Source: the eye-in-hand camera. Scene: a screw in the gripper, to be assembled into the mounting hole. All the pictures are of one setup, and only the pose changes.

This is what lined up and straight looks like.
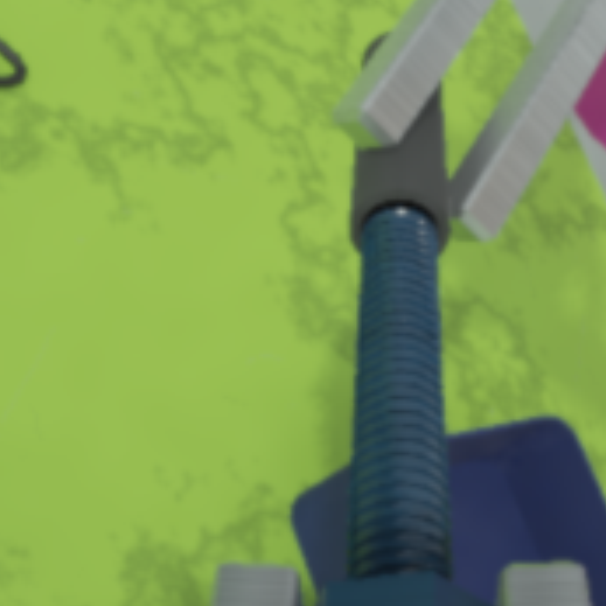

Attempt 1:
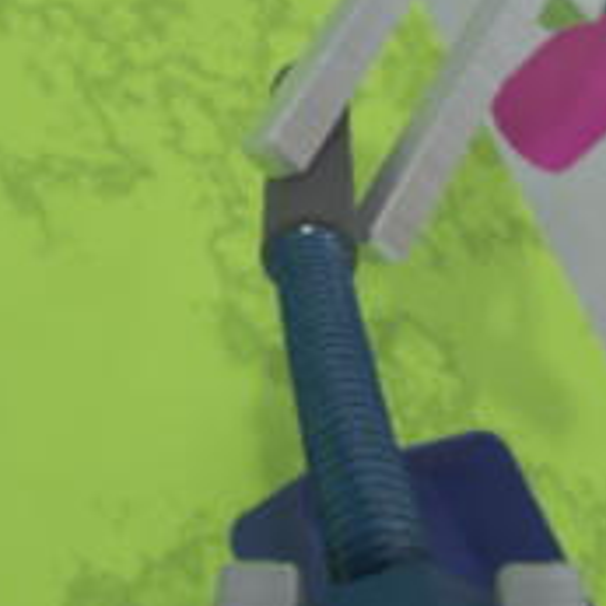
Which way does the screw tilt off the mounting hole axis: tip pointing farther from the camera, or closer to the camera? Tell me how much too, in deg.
2° farther
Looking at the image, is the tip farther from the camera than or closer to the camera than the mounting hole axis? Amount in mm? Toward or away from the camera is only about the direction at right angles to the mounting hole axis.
3.0 mm closer
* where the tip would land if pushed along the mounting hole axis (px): (308, 242)
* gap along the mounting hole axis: 3.4 mm

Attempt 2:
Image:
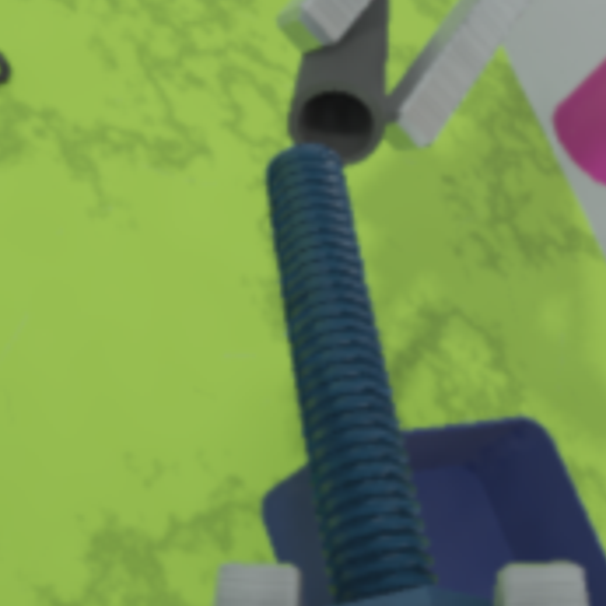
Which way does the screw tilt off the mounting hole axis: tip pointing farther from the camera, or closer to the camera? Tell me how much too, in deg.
15° closer
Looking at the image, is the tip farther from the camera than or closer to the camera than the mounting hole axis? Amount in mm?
1.7 mm closer
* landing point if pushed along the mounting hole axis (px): (313, 112)
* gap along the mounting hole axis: 18.5 mm
